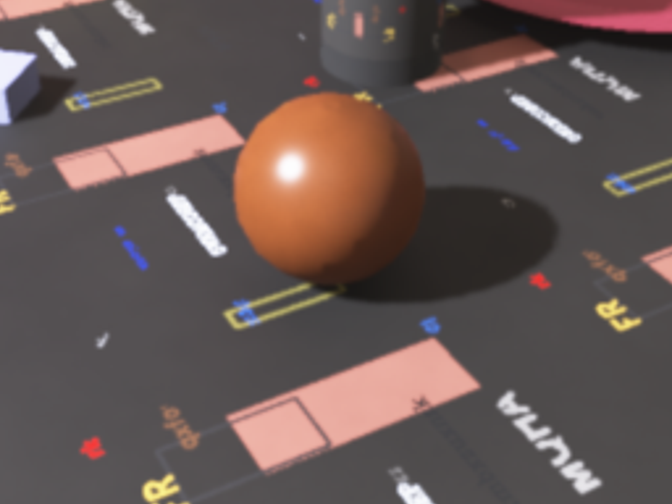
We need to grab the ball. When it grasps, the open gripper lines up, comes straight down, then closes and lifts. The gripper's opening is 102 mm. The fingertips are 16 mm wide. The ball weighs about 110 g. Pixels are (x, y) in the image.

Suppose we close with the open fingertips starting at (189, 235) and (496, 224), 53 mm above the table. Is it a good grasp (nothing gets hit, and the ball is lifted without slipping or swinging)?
No
